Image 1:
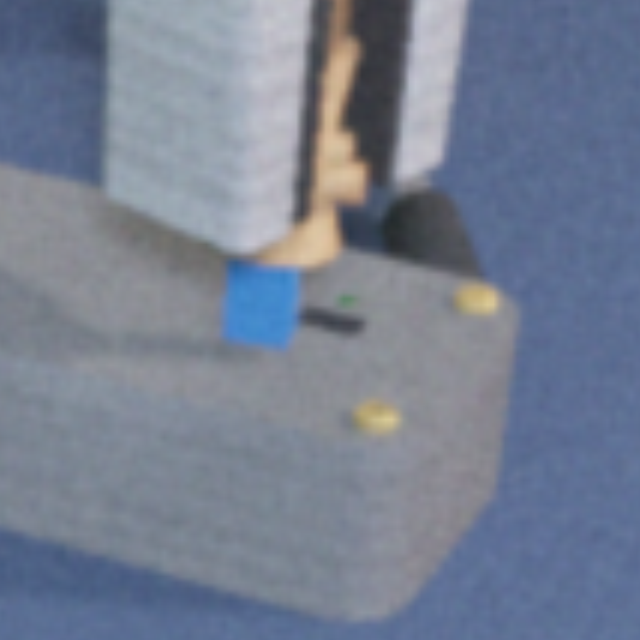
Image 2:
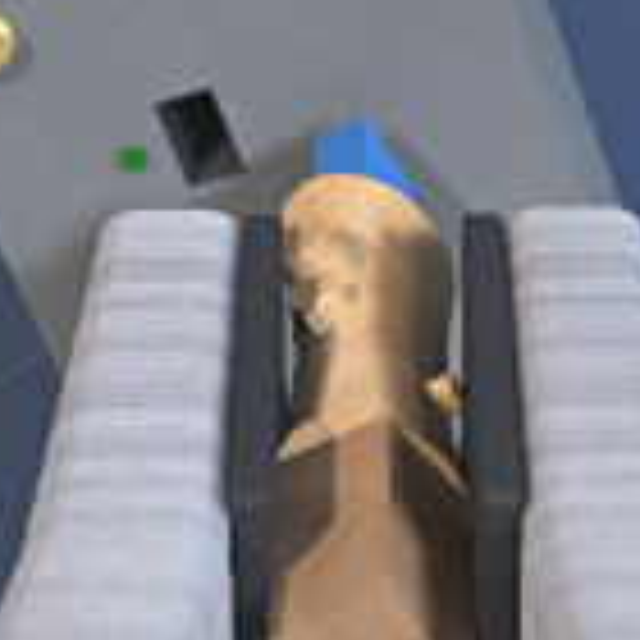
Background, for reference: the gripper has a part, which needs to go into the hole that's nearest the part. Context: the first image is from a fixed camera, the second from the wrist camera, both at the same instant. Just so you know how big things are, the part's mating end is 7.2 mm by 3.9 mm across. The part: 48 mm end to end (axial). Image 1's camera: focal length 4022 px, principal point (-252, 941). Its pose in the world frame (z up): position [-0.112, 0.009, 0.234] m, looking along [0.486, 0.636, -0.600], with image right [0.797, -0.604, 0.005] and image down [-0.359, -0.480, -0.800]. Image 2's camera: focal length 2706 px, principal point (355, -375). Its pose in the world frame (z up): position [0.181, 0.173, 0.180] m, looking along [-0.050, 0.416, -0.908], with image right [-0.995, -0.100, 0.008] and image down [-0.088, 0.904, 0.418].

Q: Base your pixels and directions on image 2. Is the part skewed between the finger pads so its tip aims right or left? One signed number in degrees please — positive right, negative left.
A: -1
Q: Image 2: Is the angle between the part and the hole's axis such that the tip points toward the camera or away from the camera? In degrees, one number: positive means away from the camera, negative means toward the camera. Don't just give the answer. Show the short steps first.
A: Tip at (363, 161)
30 mm back along its center line: (374, 459)
If it were straight, that would be at (368, 461)
The difference has a component of 1.5 px toward the camera
At about 13.02 px/mm, that's 1.5 / 13.02 = 0.1 mm
Its rear end leans asin(0.1 / 30) = 0° that way
Answer: 0
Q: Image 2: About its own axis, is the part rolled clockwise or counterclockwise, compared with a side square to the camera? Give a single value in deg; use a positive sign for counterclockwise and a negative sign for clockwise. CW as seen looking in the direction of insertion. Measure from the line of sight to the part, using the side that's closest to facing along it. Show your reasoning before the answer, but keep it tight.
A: Across its tip, its midline runs from (338, 172) to (388, 150)
Square to the camera, that would run from (335, 162) to (391, 160)
So it's rolled about 26° counterclockwise
Answer: 26
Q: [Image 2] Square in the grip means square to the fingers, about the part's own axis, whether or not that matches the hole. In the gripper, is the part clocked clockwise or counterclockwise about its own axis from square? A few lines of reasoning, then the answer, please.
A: Across its tip, its midline runs from (338, 172) to (388, 150)
Square in the fingers, that would run from (335, 162) to (391, 161)
So it's rolled about 28° counterclockwise
Answer: Counterclockwise
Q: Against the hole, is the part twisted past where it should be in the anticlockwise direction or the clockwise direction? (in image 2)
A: anticlockwise
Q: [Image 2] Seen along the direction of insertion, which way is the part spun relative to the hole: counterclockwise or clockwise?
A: It's spun counterclockwise.
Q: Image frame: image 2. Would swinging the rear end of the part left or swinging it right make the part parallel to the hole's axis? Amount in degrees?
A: Left, 1°
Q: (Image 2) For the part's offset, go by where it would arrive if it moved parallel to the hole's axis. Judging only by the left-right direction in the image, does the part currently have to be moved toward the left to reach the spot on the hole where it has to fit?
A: Yes
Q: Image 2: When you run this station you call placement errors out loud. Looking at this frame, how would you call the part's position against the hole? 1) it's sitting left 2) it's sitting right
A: 2
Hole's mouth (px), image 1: (330, 320)
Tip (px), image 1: (258, 336)
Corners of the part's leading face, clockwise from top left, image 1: (230, 322), (294, 333), (286, 350), (222, 339)
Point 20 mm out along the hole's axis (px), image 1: (347, 153)
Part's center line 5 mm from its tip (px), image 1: (262, 294)
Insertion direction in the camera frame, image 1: [-0.01, 0.80, 0.60]
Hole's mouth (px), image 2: (199, 138)
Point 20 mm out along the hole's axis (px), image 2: (186, 323)
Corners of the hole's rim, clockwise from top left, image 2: (151, 103), (211, 87), (247, 172), (188, 188)
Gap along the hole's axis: 2.1 mm
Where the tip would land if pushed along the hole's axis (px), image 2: (363, 144)
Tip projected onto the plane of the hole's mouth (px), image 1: (257, 353)
